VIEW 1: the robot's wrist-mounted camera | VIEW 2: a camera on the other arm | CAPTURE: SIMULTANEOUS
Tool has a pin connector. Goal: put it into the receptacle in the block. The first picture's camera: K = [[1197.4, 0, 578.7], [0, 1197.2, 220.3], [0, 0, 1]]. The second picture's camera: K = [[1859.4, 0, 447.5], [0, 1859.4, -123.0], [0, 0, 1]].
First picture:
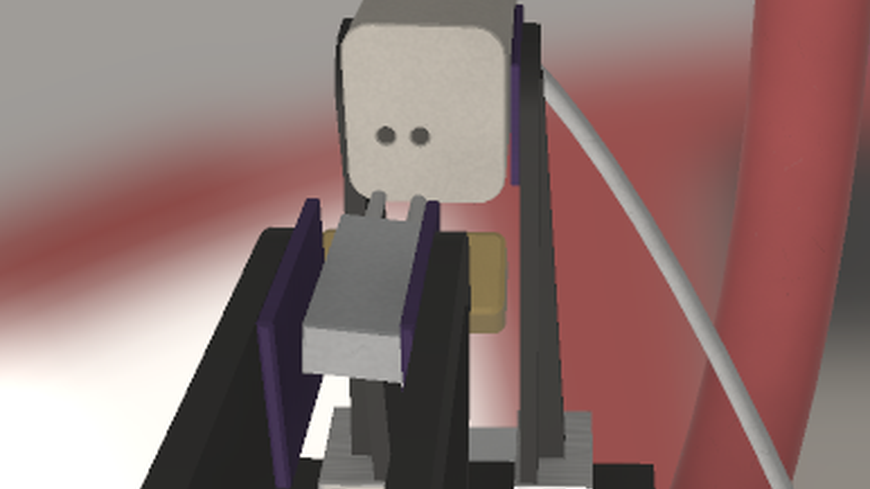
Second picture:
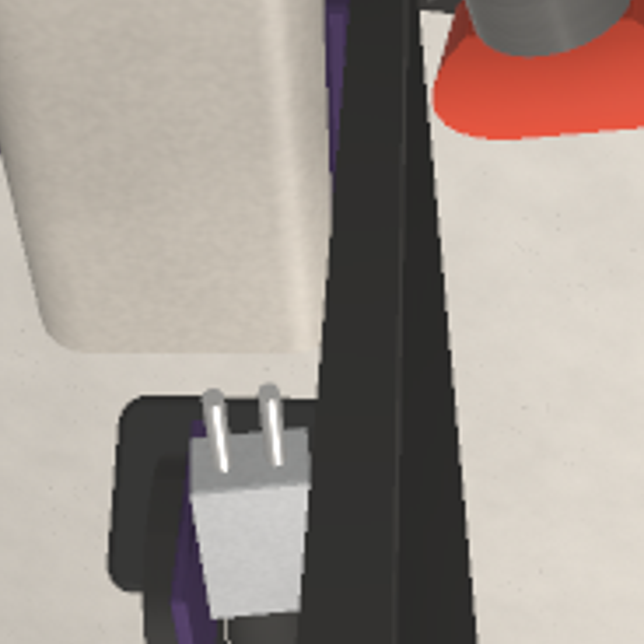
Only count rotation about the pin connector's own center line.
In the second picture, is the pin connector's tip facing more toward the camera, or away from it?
Toward
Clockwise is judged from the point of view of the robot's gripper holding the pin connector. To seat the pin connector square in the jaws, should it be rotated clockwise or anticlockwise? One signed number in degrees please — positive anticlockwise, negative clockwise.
6
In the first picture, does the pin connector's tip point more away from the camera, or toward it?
Away
